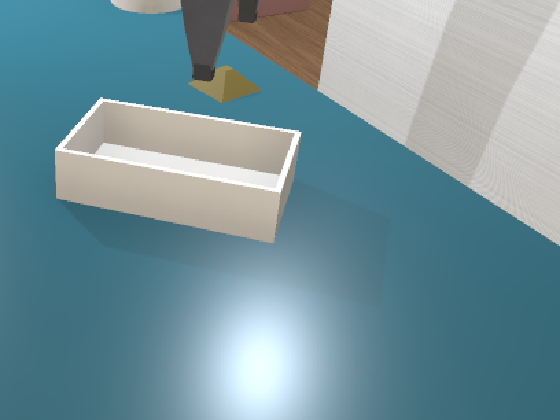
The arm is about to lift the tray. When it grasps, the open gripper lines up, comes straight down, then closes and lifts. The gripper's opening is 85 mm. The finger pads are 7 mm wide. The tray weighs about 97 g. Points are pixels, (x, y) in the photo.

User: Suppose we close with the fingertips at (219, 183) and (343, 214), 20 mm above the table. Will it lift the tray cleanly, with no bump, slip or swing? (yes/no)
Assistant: yes
